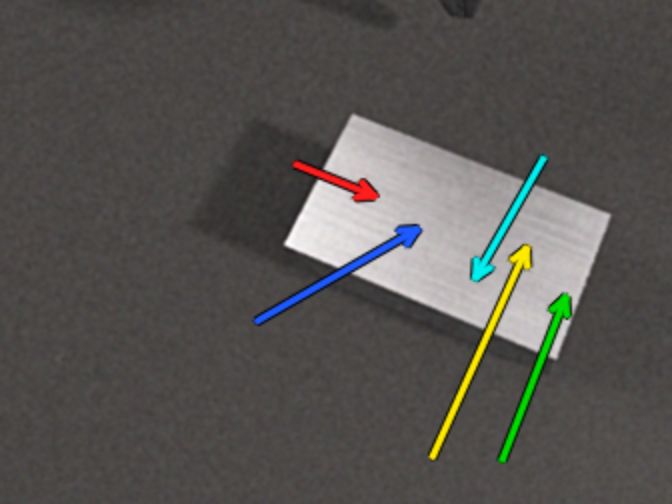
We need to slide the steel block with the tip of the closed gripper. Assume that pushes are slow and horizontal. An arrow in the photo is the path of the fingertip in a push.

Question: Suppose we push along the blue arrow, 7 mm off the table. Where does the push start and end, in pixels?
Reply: From (257, 320) to (416, 229)

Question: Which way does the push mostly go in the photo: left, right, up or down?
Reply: right

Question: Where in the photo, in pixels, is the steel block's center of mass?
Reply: (456, 252)

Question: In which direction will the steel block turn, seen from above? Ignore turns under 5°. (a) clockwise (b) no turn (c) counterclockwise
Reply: a
